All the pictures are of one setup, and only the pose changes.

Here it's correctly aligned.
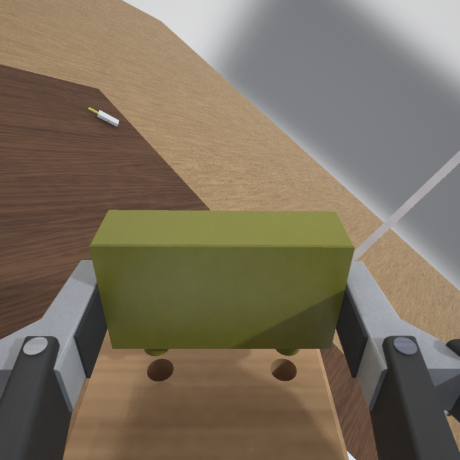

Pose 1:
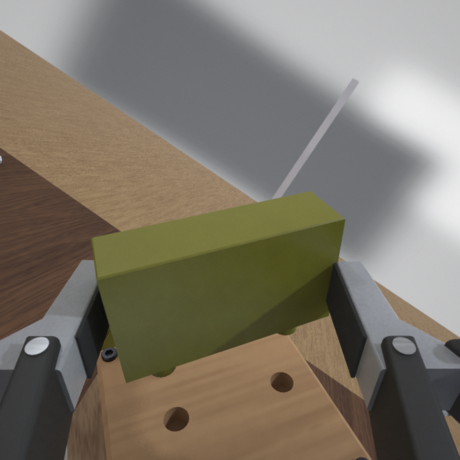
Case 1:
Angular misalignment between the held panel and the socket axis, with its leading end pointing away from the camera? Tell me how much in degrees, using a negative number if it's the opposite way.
1

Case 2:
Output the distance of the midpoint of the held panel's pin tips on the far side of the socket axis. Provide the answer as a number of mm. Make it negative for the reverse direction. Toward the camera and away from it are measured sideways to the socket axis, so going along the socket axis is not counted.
-0.9

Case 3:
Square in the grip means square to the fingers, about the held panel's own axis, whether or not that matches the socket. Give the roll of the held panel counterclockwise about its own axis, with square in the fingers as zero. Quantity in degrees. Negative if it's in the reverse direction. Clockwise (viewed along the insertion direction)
20

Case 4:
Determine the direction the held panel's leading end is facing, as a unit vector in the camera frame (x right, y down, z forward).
[0.02, 0.84, 0.55]

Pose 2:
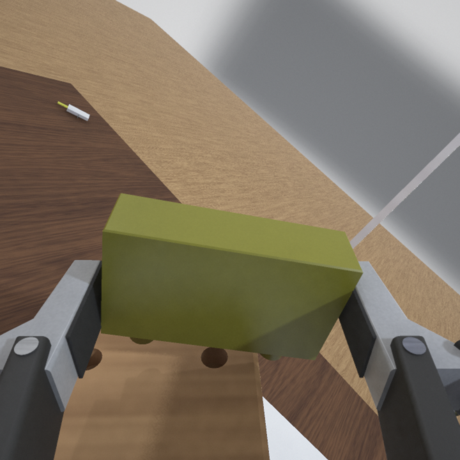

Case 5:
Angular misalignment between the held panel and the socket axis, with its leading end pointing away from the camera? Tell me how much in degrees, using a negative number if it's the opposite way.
5

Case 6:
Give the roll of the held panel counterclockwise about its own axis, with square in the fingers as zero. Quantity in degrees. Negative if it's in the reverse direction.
0

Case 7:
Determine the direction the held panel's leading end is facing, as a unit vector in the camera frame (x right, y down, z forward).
[-0.21, 0.80, 0.56]

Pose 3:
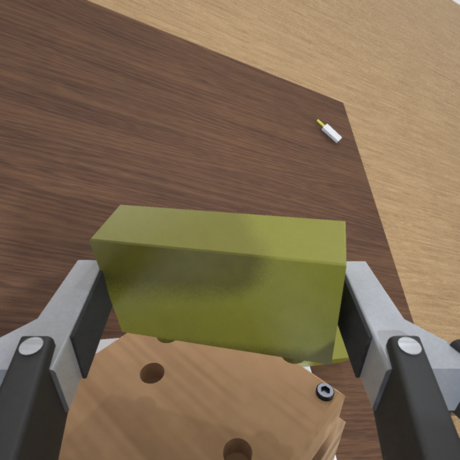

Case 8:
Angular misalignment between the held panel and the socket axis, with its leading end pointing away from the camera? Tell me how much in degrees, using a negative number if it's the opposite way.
3

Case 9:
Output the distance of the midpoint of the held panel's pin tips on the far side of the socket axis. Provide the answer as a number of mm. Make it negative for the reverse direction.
8.4

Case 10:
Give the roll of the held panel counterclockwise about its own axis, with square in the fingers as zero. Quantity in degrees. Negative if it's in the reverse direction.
-14

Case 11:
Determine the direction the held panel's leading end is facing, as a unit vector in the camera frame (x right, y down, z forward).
[0.07, 0.81, 0.58]

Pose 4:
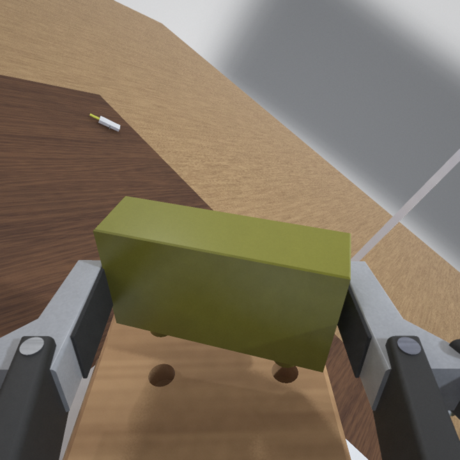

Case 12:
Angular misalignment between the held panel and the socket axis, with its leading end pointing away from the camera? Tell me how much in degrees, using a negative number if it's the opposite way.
5

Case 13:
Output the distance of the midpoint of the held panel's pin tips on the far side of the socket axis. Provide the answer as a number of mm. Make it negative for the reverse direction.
2.7

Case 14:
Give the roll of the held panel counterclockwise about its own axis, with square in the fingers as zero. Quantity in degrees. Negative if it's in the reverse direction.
-16

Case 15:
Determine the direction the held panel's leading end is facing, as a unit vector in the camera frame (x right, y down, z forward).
[-0.02, 0.80, 0.60]

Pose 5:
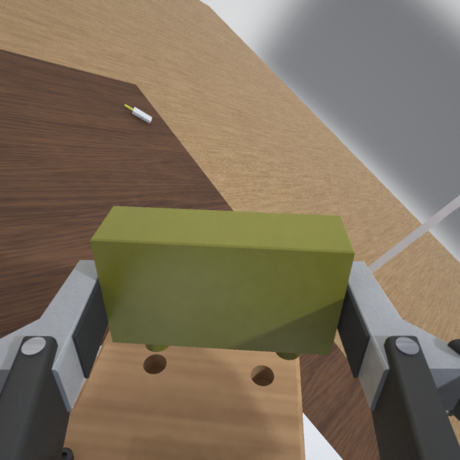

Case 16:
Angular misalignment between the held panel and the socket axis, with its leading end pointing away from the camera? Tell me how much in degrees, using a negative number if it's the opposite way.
-2

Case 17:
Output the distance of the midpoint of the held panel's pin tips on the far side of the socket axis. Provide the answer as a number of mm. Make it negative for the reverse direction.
-10.3

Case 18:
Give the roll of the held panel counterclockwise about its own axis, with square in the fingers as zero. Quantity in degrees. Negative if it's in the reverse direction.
-4

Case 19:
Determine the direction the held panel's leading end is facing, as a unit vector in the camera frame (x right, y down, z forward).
[-0.01, 0.84, 0.54]

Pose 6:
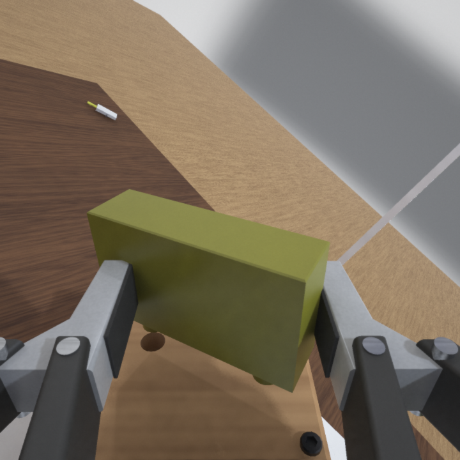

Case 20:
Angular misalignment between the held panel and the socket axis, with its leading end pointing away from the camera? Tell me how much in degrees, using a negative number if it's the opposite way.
-2

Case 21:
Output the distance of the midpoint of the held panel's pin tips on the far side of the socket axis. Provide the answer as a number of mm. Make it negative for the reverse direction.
-13.2

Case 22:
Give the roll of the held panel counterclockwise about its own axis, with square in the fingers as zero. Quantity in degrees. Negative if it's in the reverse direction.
-30

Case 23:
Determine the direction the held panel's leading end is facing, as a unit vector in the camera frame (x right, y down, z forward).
[0.01, 0.85, 0.52]
